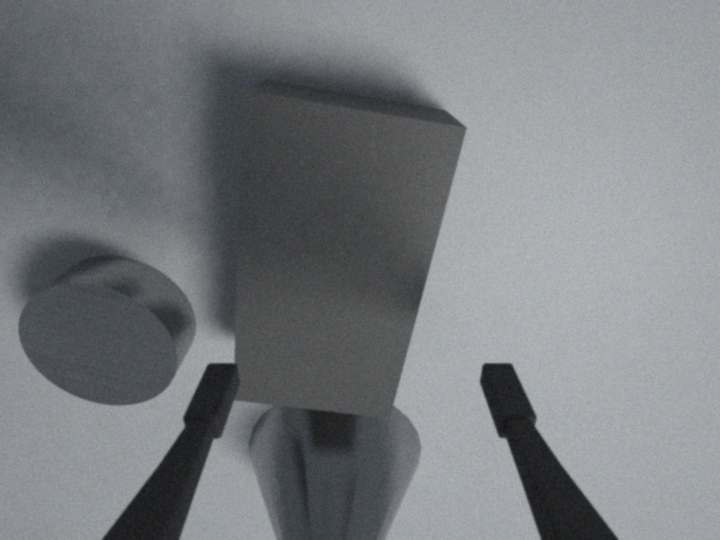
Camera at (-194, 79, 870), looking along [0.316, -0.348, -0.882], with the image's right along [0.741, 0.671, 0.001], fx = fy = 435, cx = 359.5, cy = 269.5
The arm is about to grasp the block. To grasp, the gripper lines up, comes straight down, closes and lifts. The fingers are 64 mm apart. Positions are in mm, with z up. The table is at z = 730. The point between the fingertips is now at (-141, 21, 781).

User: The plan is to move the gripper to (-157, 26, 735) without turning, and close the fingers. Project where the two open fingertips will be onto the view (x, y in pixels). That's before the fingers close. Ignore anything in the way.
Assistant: (242, 249) and (429, 249)

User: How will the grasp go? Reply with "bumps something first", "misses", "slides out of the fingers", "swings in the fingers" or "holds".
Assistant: holds
